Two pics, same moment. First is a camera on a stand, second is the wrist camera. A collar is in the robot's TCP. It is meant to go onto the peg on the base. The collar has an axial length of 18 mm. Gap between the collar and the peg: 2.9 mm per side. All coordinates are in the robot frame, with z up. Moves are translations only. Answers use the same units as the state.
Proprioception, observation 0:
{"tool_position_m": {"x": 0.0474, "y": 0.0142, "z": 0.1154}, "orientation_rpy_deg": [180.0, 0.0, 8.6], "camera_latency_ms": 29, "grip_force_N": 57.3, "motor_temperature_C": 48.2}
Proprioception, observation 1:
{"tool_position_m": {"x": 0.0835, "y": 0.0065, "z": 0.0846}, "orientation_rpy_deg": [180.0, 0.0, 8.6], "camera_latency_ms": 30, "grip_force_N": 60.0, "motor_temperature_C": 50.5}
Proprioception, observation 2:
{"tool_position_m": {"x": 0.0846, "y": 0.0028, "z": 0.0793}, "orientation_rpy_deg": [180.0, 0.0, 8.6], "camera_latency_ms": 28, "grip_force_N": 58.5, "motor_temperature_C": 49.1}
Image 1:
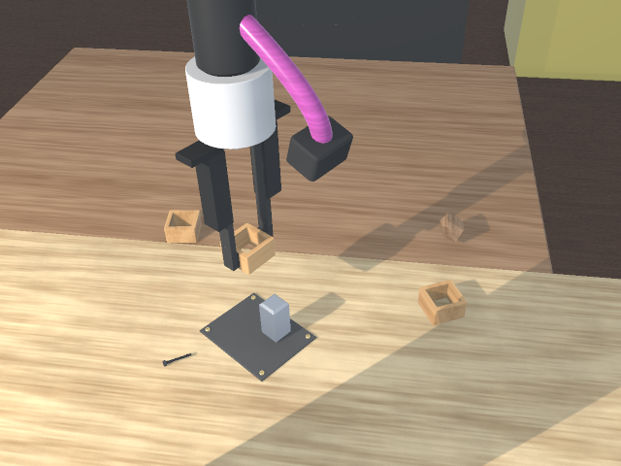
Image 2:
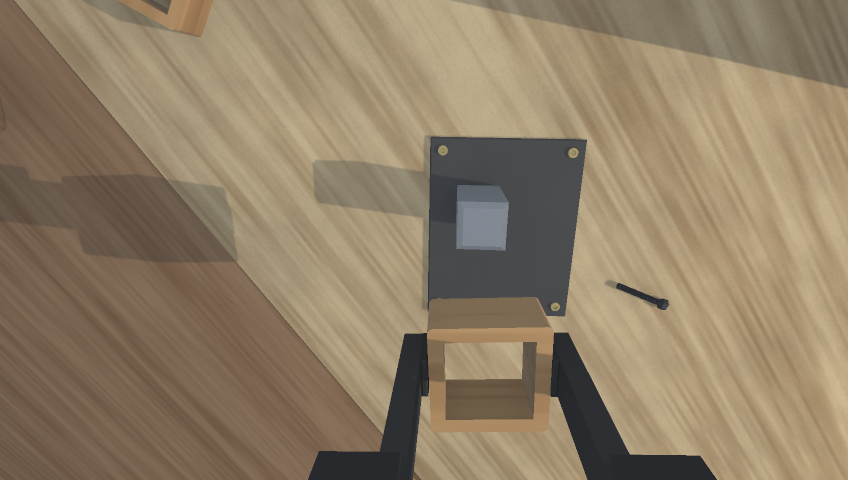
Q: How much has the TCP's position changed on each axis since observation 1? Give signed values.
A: {"x": 0.0011, "y": -0.0037, "z": -0.0053}
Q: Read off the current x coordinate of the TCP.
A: 0.0846
